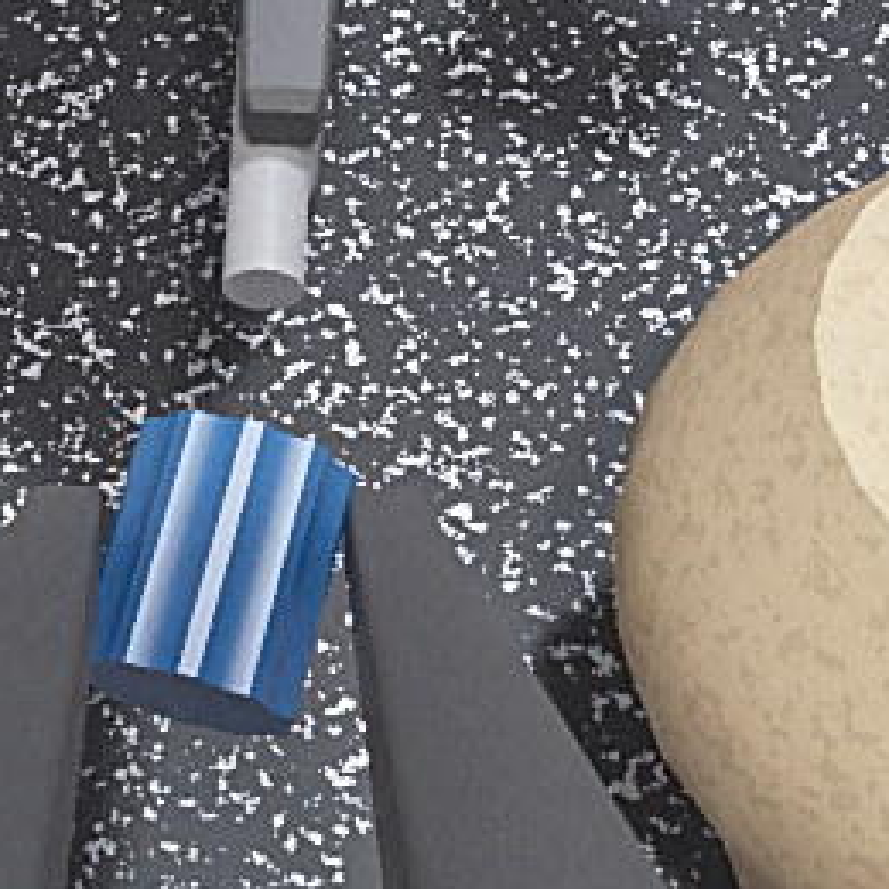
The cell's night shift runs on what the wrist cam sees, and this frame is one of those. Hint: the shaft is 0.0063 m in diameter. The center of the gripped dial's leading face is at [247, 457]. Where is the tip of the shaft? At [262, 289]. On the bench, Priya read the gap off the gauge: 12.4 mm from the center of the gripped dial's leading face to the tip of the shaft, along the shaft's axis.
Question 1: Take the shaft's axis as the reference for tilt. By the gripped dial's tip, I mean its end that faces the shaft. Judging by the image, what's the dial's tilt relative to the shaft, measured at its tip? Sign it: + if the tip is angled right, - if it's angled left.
11°
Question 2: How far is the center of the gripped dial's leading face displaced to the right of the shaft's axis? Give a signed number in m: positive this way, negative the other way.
0.000
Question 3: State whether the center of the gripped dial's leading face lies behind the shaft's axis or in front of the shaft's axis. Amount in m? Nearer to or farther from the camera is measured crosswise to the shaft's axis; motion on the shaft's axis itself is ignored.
0.004 m behind
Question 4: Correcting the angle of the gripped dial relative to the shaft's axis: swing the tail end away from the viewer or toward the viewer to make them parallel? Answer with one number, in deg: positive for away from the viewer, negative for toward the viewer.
-6
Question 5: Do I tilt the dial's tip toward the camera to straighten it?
No.
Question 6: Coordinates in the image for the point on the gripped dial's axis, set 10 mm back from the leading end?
[213, 581]
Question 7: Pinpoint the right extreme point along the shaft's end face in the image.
[304, 291]
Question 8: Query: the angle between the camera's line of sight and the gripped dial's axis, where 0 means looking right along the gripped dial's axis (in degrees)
71
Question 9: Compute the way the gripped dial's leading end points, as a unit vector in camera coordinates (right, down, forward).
[0.27, -0.91, 0.31]
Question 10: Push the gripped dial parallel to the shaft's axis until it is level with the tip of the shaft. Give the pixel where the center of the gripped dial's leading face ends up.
[255, 312]
